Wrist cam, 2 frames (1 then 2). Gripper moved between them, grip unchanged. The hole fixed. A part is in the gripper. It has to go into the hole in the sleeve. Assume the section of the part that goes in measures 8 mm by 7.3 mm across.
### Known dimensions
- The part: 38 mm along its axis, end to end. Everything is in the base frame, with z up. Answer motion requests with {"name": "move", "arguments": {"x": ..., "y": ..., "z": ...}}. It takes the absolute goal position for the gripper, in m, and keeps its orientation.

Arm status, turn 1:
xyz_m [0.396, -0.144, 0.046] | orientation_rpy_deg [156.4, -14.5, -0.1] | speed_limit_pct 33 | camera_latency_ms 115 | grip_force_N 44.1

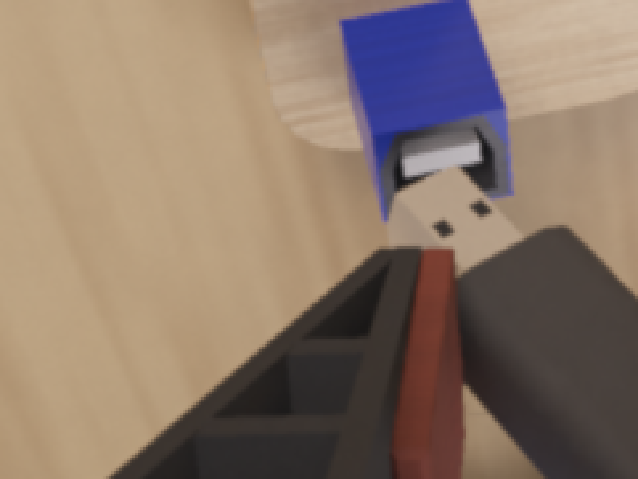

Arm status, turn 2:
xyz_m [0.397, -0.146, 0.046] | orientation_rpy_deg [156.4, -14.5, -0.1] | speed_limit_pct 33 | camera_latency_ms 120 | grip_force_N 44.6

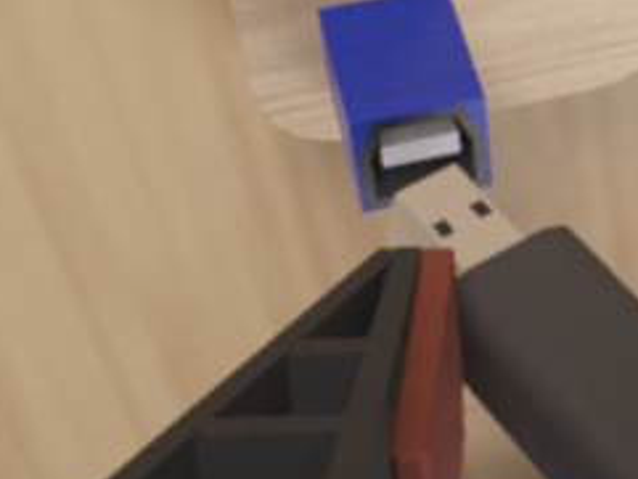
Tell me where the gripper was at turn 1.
[0.396, -0.144, 0.046]
